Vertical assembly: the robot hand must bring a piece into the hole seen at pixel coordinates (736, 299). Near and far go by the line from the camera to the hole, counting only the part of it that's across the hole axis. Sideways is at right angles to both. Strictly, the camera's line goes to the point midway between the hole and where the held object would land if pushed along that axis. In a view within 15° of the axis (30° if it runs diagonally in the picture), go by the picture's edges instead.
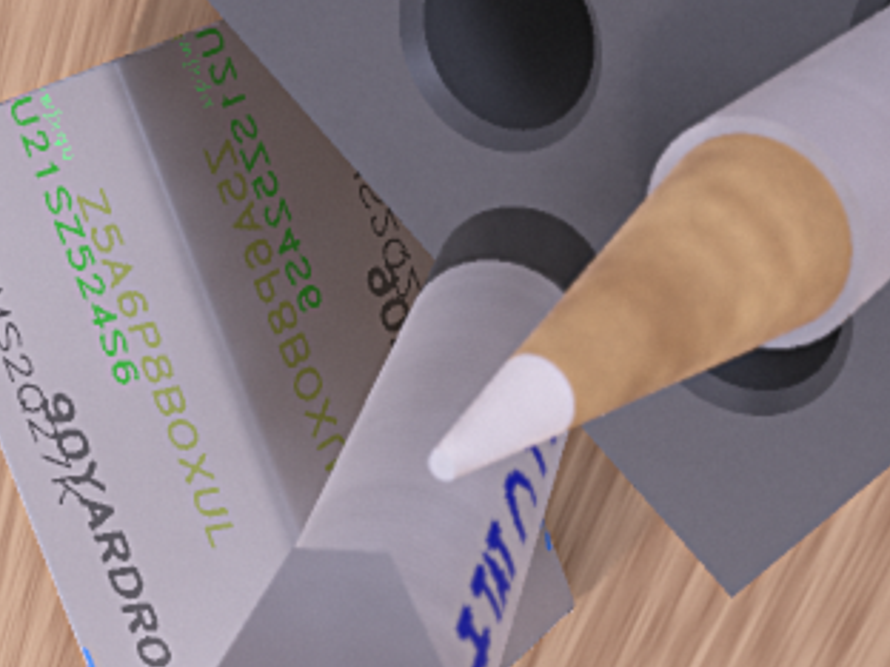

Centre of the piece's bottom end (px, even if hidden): [522, 280]
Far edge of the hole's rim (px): [666, 347]
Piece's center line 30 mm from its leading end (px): [440, 490]
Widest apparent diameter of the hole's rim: 214 px
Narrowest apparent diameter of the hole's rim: 174 px
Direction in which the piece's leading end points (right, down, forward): [0.20, -0.33, 0.92]
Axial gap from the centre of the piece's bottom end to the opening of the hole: 7.3 mm
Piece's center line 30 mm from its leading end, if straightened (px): [276, 440]
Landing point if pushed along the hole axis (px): [570, 248]
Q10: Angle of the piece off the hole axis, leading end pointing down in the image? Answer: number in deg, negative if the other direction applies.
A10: -16
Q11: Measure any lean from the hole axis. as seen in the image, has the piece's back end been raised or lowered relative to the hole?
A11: it's been lowered.
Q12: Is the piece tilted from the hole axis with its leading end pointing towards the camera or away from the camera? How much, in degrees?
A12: Away, 15°
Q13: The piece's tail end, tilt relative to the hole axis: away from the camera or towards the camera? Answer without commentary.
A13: Towards
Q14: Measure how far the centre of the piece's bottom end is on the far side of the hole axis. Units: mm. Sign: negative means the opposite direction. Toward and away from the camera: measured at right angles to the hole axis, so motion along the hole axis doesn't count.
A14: 9.9
